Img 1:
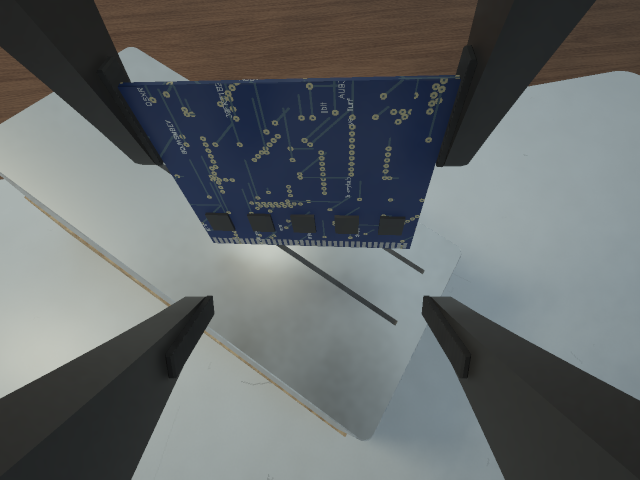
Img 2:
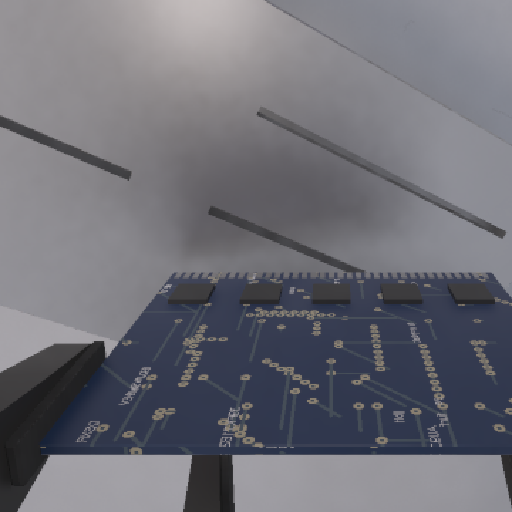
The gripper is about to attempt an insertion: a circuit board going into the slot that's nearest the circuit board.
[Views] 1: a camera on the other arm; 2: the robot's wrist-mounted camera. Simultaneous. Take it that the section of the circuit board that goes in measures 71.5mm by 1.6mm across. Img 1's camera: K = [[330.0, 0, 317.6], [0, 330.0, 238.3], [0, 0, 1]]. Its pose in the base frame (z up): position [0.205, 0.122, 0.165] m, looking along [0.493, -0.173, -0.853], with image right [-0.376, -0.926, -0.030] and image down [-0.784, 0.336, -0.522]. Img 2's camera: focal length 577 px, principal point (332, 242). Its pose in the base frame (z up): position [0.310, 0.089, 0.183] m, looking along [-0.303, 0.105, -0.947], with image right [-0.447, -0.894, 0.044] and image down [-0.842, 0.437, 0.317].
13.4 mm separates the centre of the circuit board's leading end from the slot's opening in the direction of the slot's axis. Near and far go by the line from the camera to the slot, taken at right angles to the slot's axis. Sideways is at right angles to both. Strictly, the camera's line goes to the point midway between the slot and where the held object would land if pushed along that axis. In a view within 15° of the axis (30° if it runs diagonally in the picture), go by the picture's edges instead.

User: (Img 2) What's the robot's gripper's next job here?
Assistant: Tilt the circuit board's rear end 8° right and 12° away from the camera, pivoting on its leading end. Twist it 29° clockwise, as seen from its rear end. Shift the circuit board 3 mm right and 6 mm away from the camera. Then slide it straight in.
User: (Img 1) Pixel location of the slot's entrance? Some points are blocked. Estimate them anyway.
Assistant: (318, 270)
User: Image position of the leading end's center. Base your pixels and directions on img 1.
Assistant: (308, 244)
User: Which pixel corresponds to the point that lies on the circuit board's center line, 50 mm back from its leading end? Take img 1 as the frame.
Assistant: (289, 131)
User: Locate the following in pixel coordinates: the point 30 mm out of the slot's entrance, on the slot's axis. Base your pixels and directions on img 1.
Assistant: (330, 238)
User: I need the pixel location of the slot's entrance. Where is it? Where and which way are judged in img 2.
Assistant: (342, 266)
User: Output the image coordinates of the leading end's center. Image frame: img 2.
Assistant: (332, 275)
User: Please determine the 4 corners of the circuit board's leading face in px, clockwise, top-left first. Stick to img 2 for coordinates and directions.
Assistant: (180, 271), (484, 271), (484, 278), (181, 278)
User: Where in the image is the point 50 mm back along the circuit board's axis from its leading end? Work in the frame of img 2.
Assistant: (332, 394)
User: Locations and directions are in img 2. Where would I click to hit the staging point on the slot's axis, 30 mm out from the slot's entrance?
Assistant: (375, 329)
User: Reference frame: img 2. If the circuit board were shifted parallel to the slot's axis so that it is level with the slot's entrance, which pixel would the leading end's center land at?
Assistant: (321, 251)
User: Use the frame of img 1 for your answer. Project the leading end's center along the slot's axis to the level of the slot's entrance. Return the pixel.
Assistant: (305, 258)
